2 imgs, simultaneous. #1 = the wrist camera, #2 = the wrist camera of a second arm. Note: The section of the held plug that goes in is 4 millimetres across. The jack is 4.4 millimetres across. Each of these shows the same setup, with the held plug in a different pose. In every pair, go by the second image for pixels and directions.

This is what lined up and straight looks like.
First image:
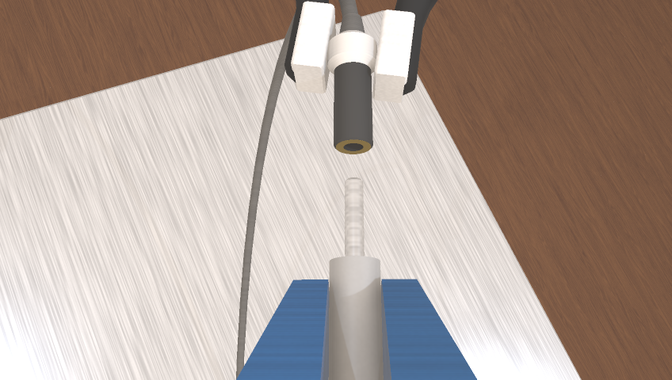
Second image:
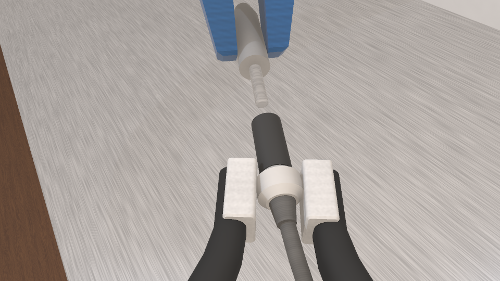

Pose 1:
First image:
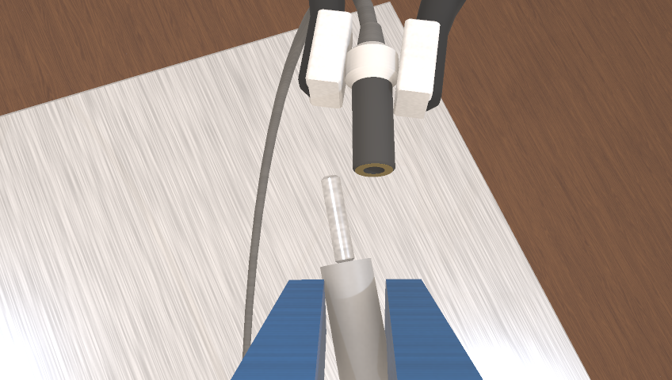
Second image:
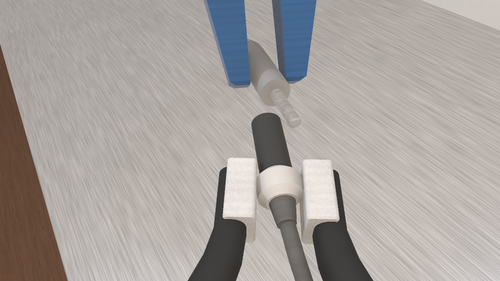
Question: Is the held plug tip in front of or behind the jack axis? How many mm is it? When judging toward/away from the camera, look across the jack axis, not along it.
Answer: 4 mm behind

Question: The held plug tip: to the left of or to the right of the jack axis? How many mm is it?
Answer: 8 mm right

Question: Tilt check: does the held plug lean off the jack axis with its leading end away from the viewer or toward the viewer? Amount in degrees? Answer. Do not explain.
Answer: 7 degrees toward
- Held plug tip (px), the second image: [295, 123]
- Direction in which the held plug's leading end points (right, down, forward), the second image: [0.29, 0.60, -0.75]

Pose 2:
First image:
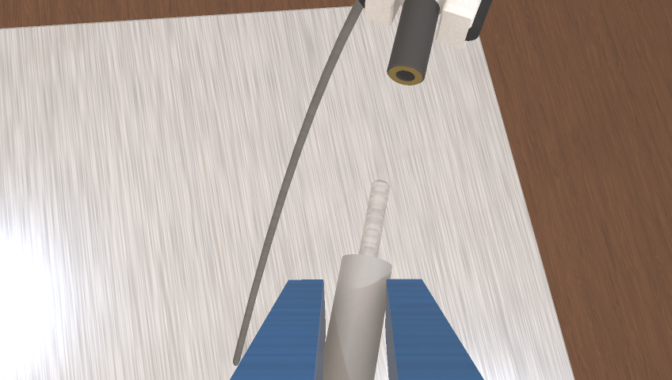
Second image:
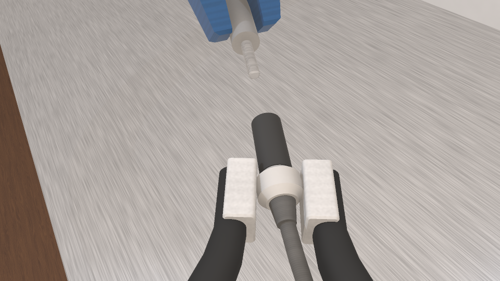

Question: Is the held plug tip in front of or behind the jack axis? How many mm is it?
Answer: 3 mm behind

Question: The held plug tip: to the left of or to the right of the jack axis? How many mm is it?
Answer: 1 mm left

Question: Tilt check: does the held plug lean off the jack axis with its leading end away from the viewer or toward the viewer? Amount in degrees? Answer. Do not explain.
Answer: 3 degrees away
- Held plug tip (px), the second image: [254, 75]
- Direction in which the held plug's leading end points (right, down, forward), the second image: [0.17, 0.76, -0.62]
